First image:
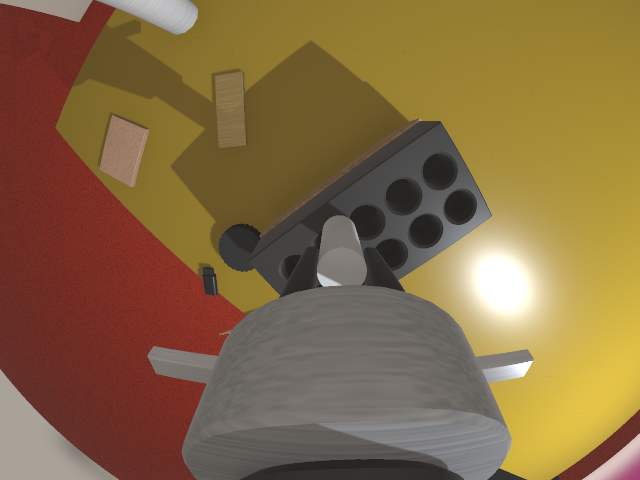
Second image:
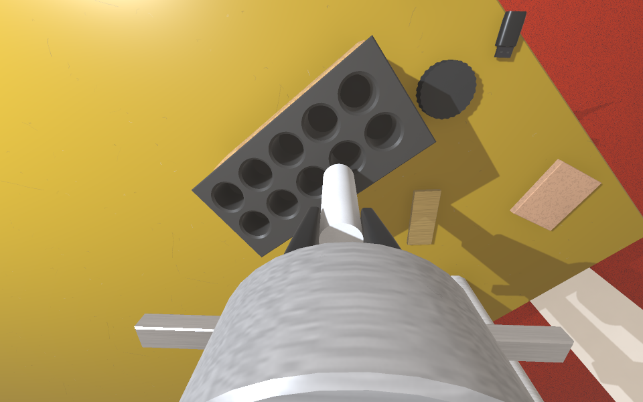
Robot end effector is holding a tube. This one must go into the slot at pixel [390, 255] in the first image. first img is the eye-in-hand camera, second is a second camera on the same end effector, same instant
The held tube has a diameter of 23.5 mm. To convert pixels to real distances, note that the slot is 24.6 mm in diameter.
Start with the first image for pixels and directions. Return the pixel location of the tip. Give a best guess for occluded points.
(339, 231)
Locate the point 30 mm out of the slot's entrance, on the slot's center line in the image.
(397, 274)
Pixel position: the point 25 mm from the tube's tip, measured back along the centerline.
(339, 241)
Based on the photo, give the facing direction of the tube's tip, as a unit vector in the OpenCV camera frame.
[0.05, -0.28, 0.96]
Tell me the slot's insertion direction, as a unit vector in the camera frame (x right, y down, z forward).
[0.04, -0.38, 0.92]
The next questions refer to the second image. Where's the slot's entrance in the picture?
(287, 150)
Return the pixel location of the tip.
(338, 177)
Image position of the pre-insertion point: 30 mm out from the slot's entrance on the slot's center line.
(279, 162)
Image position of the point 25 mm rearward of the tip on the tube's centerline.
(339, 193)
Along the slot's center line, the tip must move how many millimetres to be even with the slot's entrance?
3.1 mm
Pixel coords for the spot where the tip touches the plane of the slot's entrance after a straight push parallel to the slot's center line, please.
(338, 176)
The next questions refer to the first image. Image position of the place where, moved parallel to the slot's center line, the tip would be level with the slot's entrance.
(339, 229)
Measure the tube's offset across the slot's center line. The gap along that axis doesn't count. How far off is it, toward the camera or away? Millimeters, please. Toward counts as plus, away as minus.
+29.9 mm
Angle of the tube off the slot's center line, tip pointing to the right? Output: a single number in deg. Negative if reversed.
-1.5
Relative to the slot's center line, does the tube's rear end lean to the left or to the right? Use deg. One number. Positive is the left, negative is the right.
-1.5
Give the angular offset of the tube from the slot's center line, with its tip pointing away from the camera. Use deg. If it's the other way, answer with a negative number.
5.8
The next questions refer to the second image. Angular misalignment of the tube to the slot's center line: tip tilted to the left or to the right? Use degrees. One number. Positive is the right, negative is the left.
-1.5
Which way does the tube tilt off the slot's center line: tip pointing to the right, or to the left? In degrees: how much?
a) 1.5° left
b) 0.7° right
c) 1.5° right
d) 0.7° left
a
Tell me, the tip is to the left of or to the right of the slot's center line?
right
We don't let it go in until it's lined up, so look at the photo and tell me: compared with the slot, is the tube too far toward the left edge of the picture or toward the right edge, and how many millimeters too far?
Toward the right edge, 42.4 mm
